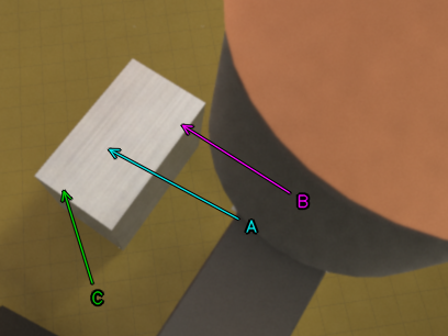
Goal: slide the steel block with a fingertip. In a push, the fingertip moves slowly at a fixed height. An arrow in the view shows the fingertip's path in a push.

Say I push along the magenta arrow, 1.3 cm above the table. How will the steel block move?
It slides, and turns counterclockwise by about 20° (seen from above).
